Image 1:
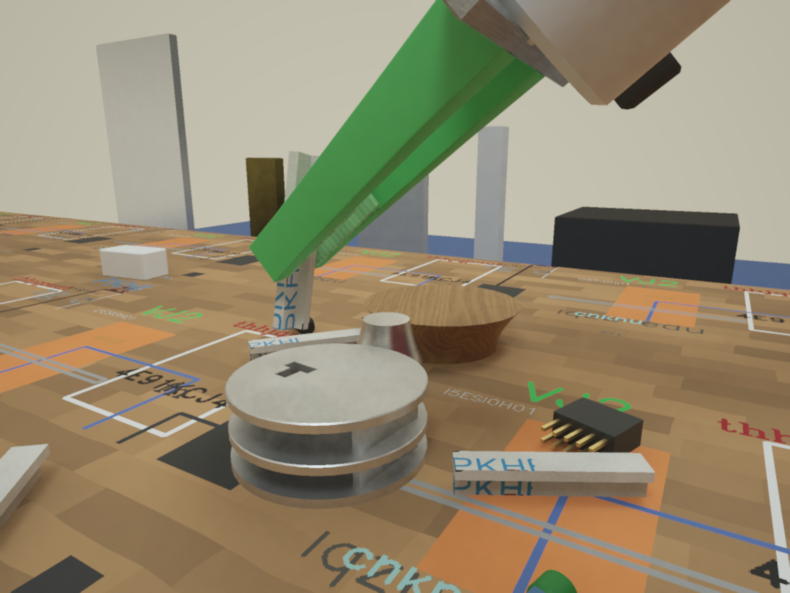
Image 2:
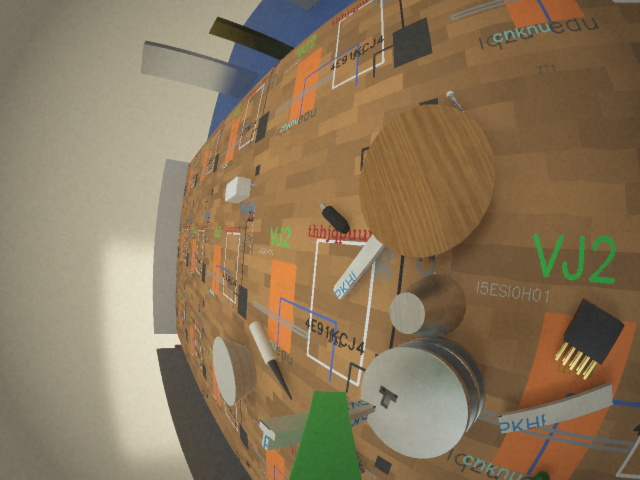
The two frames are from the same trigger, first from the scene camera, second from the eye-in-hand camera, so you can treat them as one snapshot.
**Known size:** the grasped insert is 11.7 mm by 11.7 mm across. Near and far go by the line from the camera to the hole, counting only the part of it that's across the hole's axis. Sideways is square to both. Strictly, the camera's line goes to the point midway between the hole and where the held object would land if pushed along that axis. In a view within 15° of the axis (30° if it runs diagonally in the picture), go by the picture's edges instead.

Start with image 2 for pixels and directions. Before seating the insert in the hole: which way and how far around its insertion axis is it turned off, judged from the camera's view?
counterclockwise 12°
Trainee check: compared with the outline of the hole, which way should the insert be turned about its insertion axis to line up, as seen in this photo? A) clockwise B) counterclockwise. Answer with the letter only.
A
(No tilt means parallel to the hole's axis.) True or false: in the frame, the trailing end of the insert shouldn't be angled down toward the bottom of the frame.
False
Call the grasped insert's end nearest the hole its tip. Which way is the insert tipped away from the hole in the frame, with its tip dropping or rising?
dropping
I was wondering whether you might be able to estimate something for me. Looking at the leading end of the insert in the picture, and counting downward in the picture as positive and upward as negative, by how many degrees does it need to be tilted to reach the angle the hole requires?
-5°
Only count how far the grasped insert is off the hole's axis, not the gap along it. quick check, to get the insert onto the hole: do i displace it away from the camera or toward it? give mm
toward the camera, 1.6 mm
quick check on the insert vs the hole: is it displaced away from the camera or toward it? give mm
away from the camera, 1.6 mm
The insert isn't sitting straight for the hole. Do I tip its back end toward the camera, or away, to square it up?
Away
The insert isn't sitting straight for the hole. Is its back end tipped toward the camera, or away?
Toward
